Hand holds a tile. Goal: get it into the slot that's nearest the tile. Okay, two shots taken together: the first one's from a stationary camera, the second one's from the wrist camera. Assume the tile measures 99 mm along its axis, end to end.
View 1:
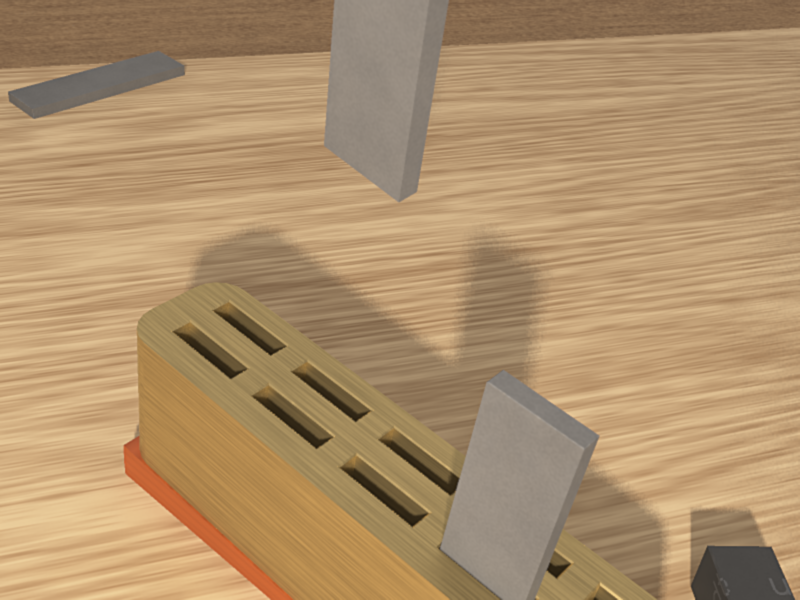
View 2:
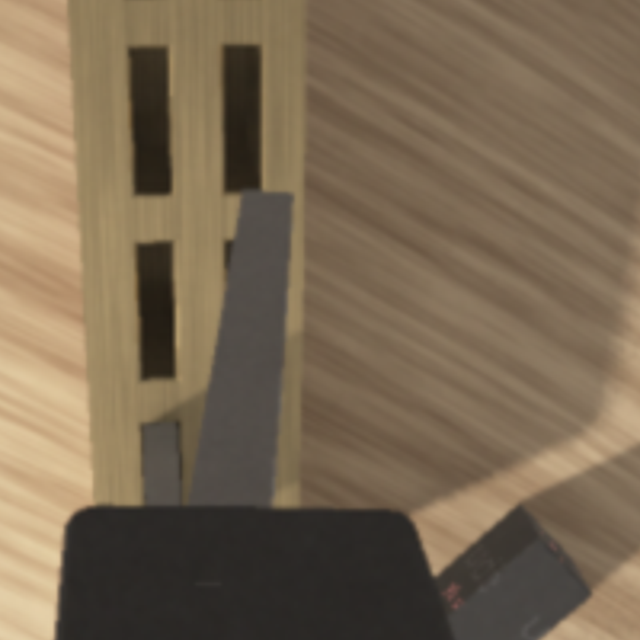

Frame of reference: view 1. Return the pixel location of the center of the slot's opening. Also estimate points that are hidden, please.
(330, 389)

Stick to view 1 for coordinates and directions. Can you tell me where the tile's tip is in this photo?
(369, 169)

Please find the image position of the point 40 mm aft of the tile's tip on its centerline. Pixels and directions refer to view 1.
(386, 22)

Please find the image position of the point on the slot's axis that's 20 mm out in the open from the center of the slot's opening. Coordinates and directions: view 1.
(338, 339)

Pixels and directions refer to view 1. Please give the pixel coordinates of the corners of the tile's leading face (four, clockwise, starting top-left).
(323, 146), (342, 137), (416, 192), (398, 203)

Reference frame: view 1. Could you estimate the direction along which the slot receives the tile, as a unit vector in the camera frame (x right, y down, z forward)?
[-0.14, 0.76, 0.63]

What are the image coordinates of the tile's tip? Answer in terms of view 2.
(263, 290)

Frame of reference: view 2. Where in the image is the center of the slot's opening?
(243, 120)

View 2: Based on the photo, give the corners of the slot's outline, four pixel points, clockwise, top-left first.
(222, 45), (262, 45), (263, 193), (224, 193)

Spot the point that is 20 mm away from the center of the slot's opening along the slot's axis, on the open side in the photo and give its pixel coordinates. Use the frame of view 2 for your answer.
(251, 145)

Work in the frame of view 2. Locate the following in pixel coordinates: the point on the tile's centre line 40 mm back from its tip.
(246, 444)

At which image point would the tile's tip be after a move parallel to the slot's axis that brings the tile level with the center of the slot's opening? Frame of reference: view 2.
(226, 145)

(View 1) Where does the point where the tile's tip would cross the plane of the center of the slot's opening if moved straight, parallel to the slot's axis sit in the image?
(334, 402)

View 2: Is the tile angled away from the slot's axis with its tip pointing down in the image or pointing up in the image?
up

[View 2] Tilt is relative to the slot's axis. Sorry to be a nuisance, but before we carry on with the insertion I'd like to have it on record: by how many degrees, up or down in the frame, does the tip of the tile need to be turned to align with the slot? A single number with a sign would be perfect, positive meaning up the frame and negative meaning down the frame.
-4°

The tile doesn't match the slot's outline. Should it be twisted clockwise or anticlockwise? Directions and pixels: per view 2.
anticlockwise

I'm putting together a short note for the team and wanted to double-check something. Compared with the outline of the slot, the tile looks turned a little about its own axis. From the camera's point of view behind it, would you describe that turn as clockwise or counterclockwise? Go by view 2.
Clockwise

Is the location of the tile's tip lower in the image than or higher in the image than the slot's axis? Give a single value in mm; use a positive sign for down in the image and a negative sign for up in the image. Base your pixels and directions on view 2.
4.5

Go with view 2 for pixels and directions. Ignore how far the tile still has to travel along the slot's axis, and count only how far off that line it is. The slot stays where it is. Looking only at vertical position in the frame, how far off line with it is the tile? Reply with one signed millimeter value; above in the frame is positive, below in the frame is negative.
-4.5 mm

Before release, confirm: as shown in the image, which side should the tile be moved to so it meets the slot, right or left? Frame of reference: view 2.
Right

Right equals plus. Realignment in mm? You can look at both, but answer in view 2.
2.7 mm

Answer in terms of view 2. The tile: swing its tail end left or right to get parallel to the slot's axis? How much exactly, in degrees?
right, 7 degrees

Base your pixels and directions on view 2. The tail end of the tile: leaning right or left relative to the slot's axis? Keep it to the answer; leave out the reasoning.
left

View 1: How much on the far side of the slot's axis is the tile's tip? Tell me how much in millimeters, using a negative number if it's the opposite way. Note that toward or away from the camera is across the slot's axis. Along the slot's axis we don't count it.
-5.0
